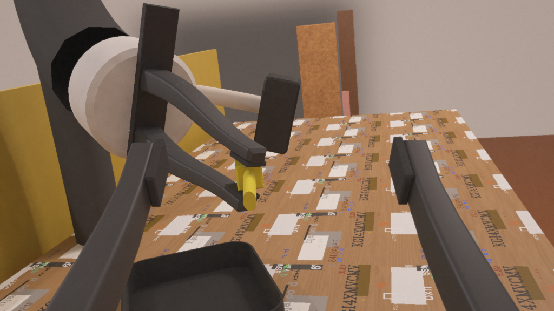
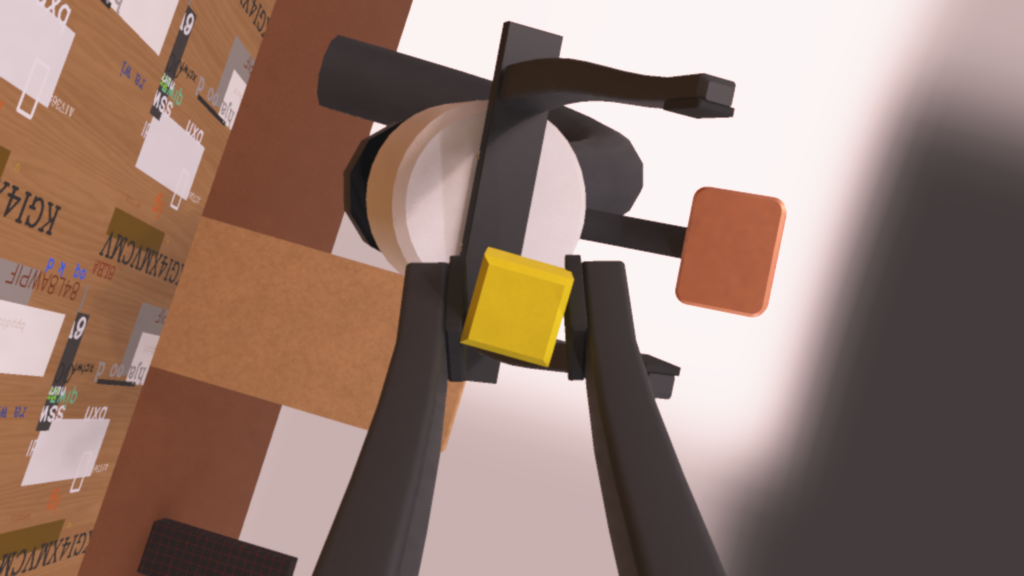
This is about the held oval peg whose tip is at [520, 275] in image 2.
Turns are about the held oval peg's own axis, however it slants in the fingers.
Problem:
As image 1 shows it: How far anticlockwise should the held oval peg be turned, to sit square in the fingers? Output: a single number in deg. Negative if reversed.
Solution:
-16
